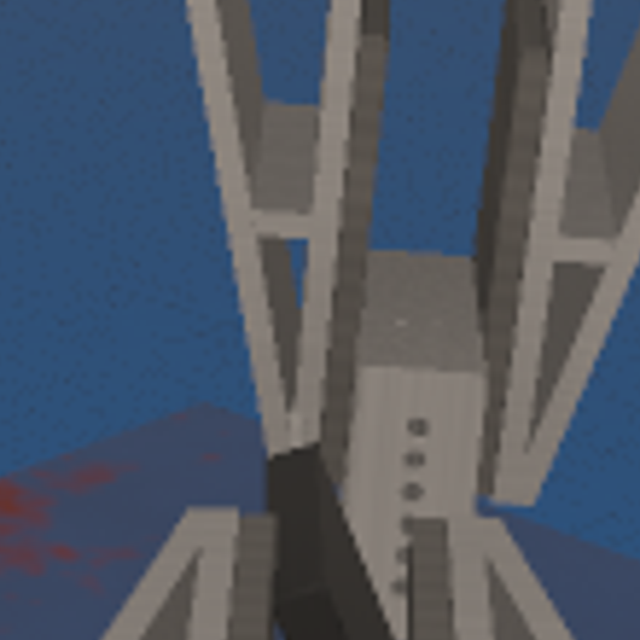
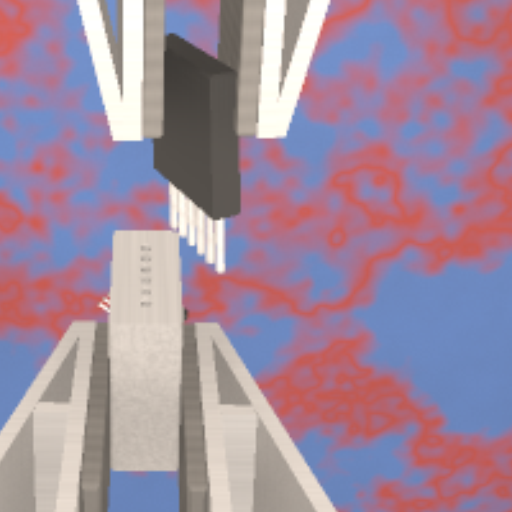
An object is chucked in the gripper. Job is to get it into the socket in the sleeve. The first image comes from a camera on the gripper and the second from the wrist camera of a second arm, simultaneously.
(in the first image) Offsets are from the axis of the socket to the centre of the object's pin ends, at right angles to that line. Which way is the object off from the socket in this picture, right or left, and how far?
Left, 5.8 mm
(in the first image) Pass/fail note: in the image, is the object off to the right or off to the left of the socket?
Off to the left
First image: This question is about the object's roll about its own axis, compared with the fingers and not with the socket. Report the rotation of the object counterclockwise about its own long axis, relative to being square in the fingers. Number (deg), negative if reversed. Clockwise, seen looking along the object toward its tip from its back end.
20.2
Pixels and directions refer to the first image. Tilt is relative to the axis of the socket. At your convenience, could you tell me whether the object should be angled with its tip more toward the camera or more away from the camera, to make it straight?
Away
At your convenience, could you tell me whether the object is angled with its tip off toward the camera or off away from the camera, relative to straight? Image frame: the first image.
Toward
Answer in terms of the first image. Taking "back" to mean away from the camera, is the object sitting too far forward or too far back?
too far forward
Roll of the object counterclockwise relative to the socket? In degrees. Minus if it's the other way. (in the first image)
23.9
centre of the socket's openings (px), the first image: [410, 509]
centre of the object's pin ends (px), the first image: [327, 492]
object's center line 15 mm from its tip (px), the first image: [335, 610]
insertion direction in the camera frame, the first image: [0.03, -0.30, 0.95]
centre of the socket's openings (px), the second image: [146, 274]
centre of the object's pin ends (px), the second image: [196, 247]
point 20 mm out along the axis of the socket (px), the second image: [147, 136]
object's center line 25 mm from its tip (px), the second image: [191, 55]
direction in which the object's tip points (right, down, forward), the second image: [0.05, 0.90, 0.43]
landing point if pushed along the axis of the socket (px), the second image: [195, 292]
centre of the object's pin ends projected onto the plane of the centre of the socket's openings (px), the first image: [328, 451]
